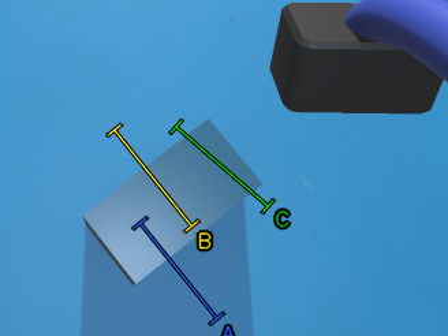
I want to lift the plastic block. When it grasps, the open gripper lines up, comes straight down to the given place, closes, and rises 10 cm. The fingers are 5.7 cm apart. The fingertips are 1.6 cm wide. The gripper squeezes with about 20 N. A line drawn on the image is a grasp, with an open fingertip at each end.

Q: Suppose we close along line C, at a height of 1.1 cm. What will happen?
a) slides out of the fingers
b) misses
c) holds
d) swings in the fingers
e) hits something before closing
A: c
